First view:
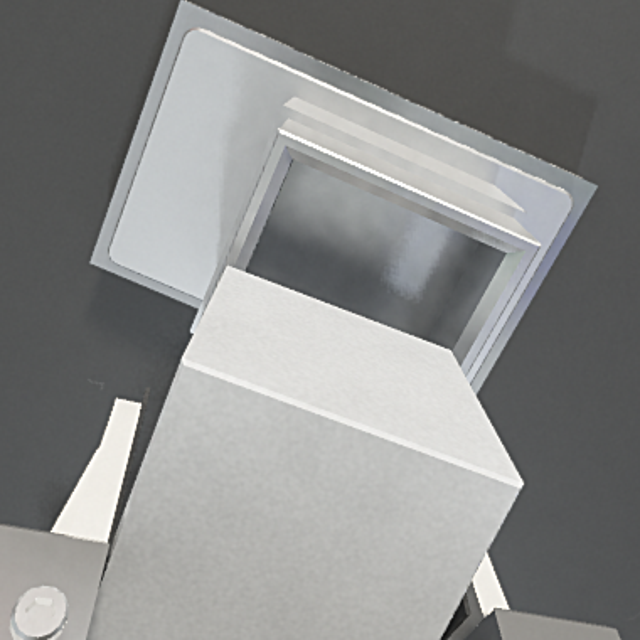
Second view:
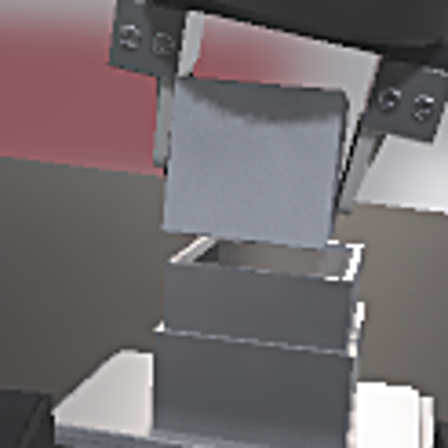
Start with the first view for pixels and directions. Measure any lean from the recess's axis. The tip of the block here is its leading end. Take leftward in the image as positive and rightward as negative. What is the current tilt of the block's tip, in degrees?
3°
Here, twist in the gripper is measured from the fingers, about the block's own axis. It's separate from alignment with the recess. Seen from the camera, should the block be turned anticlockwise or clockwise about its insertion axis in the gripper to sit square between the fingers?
Anticlockwise
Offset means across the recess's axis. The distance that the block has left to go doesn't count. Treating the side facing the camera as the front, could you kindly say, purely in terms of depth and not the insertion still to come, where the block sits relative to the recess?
Behind it
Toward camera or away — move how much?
15.6 mm toward the camera.
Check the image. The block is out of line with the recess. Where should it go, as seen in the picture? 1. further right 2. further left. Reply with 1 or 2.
1
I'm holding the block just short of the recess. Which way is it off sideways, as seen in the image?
Left.
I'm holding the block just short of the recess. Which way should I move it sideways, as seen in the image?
Right.
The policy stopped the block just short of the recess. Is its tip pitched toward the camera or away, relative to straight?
Its tip is pitched away from the camera.
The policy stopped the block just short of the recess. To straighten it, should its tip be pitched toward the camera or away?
Its tip should be pitched toward the camera.
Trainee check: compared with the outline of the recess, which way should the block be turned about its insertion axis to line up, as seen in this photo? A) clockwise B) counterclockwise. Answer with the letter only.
A
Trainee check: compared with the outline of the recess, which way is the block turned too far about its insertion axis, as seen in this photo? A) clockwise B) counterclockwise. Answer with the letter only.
B
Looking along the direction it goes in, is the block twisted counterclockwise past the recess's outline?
Yes.
